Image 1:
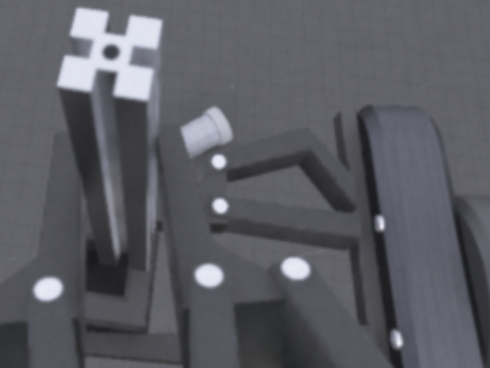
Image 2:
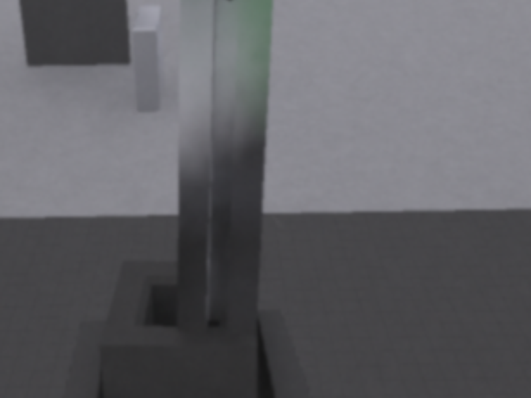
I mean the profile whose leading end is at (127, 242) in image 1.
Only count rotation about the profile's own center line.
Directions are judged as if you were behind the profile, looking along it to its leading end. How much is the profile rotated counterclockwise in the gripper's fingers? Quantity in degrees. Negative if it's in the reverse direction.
-14
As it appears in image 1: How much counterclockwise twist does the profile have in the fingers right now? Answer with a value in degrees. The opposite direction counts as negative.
-14
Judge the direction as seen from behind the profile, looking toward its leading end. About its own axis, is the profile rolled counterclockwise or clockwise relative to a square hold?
Clockwise
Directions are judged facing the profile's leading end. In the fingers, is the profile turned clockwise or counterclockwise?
Counterclockwise
